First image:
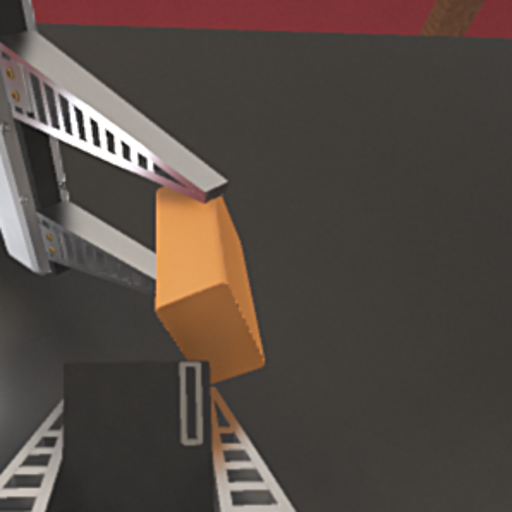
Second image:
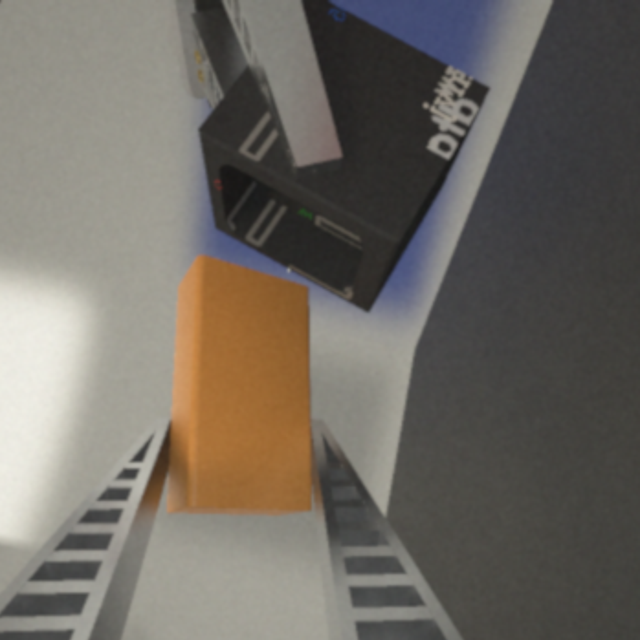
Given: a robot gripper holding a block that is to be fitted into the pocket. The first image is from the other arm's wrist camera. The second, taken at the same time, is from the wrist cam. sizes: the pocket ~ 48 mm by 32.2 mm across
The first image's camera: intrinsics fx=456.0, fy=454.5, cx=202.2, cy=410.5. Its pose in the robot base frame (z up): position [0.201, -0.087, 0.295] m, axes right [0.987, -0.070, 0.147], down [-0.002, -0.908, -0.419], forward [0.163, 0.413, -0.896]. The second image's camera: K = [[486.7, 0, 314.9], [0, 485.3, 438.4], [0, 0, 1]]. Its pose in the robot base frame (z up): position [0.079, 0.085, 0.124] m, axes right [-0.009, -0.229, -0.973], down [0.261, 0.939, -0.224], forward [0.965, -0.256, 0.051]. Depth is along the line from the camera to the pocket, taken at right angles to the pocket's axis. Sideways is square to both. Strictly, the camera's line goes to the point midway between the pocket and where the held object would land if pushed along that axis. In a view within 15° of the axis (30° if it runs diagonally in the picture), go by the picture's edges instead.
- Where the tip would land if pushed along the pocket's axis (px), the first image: x=215, y=374
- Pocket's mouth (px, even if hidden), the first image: x=146, y=382
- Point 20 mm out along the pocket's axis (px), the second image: x=256, y=284
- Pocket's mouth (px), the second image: x=289, y=234

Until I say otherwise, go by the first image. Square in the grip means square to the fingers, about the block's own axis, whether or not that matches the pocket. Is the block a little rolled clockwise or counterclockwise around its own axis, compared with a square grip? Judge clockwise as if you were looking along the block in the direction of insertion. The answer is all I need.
Clockwise
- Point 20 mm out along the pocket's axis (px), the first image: x=145, y=327
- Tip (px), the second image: x=244, y=287
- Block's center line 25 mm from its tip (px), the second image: x=242, y=354

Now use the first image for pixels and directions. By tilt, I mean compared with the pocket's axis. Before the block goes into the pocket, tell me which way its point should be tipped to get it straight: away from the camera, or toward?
Away

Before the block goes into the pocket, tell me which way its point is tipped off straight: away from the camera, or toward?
Toward

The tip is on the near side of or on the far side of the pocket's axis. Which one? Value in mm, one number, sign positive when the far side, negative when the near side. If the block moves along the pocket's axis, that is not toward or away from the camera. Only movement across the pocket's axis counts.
-10

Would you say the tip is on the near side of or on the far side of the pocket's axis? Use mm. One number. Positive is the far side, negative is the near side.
-10
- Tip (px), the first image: x=214, y=339

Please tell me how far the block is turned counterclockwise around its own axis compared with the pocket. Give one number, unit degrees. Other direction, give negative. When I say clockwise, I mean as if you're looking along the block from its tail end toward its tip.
-26
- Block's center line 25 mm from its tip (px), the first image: x=209, y=293
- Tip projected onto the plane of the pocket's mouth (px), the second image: x=261, y=261
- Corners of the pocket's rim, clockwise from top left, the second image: x=216, y=156, x=367, y=239, x=348, y=297, x=226, y=230

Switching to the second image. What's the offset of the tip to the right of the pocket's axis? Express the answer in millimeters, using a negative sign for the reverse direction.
-3

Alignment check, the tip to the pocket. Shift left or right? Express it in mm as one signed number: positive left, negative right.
-3
